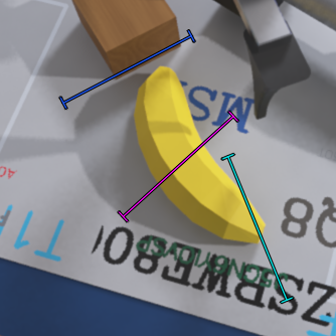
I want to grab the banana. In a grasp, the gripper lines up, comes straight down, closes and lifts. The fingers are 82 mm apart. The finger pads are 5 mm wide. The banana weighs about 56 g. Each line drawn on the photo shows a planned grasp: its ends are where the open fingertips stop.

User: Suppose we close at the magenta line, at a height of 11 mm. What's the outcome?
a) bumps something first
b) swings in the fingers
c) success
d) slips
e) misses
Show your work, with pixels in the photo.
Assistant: Open fingertips: [123, 216] and [233, 116]
Way in: clear.
The fingers overlap it by 16 mm from their tips.
Width at the pads: 33 mm
Once gripped, the pads press on it about 15° from head-on.
Weight: about 56 g
Center of mass: [184, 155], 1 mm horizontally from the middle of where it's gripped
The pads can hold that.
Answer: c
